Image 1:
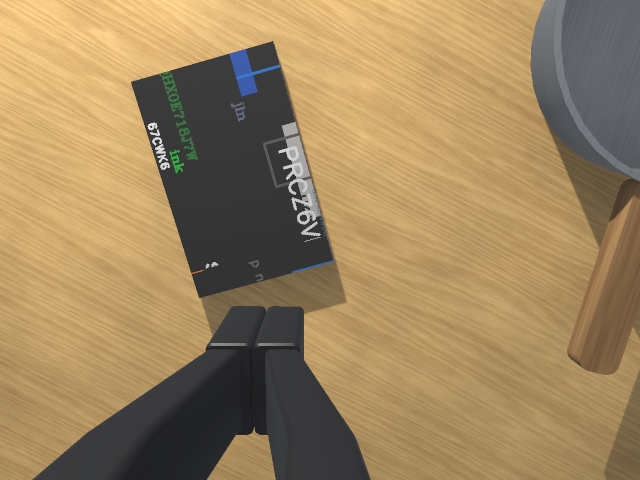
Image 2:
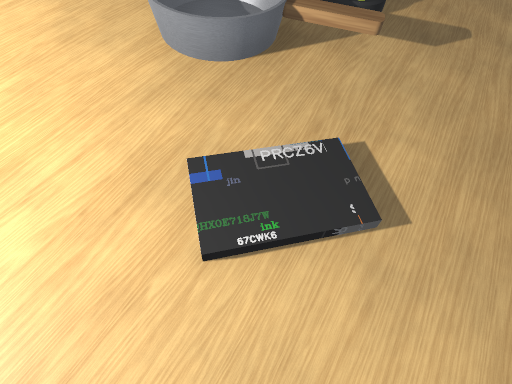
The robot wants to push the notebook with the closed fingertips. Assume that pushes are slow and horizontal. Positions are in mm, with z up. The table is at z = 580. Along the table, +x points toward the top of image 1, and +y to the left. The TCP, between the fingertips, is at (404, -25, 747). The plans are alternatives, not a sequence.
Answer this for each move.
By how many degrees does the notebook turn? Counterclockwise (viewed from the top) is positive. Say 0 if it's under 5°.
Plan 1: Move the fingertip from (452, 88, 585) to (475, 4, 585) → -36
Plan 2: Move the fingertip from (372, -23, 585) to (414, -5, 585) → 0
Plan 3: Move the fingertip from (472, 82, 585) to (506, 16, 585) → -37
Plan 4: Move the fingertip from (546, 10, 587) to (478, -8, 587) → -18
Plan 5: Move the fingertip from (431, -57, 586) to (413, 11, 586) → -38
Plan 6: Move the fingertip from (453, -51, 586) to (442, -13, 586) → -16
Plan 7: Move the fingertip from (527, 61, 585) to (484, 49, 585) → 9
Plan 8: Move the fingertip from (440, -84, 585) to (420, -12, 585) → -23
